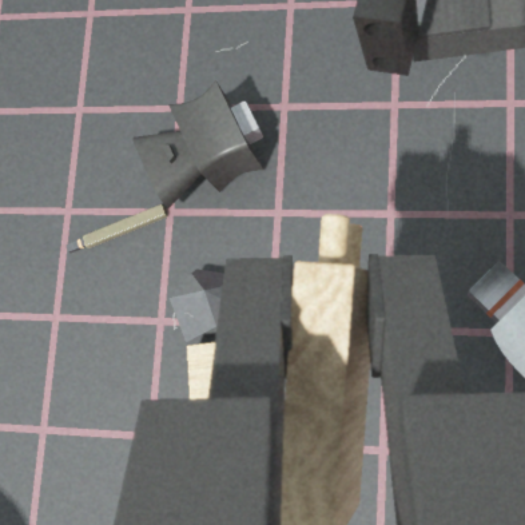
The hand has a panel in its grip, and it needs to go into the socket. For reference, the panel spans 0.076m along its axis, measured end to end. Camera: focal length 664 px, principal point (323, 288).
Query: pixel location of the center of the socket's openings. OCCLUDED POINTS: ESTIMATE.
(382, 48)
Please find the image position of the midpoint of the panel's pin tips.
(343, 220)
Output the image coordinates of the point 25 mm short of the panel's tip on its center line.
(336, 318)
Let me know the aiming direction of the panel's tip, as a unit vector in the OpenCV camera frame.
[0.08, -1.00, 0.01]
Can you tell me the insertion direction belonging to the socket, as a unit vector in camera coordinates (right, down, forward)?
[0.23, -0.97, 0.06]
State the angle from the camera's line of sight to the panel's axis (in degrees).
83°
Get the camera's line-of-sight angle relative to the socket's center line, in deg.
66°
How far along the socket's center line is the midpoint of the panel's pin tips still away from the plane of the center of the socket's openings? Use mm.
45 mm
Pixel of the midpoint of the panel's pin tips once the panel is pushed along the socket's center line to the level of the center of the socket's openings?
(383, 52)
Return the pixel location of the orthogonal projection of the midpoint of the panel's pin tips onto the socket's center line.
(342, 218)
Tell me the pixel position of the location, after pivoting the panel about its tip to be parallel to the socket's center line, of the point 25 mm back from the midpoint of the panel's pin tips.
(320, 316)
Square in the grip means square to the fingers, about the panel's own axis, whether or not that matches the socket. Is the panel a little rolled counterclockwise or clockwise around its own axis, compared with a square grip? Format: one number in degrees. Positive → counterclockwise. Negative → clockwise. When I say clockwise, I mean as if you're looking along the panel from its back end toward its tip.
+14
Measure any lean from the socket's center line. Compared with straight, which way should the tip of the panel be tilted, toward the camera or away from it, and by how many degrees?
Away from the camera, 3°
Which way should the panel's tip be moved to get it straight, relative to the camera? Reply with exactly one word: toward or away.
away
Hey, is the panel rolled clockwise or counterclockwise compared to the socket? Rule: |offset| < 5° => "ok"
ok
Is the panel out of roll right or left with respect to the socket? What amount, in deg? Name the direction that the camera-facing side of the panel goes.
left, 2°
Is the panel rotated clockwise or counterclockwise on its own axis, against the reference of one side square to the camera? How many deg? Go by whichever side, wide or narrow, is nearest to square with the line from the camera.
counterclockwise, 12°
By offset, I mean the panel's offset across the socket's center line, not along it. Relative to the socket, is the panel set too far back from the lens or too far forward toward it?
Too far back from the lens, 2 mm.
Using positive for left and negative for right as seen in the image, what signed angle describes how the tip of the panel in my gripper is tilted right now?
9°
